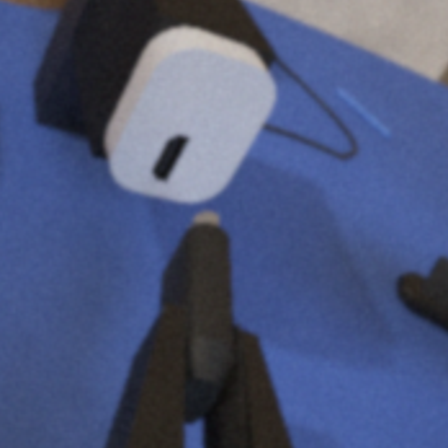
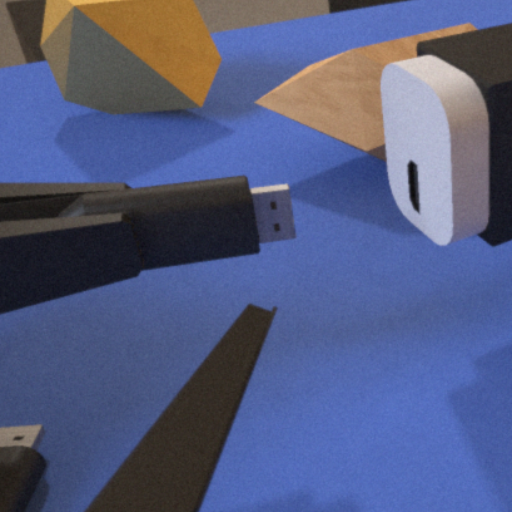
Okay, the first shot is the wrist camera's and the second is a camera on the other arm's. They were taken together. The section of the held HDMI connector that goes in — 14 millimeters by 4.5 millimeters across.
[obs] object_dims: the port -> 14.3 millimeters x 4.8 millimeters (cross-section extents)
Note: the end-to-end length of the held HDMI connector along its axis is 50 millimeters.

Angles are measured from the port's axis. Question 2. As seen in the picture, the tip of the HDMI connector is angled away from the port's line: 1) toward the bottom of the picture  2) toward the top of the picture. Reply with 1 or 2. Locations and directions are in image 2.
1
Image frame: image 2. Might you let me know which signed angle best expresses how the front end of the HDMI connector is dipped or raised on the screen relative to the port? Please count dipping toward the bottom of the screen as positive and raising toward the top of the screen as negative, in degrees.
+10°
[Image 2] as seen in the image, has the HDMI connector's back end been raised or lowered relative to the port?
it's been raised.
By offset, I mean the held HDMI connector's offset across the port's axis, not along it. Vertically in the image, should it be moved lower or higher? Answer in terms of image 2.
Lower
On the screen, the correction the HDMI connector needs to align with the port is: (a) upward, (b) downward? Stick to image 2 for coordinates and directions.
(b) downward
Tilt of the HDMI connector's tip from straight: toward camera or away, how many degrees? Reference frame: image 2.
Toward, 13°
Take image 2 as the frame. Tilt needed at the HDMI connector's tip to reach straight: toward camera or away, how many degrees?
Away, 13°
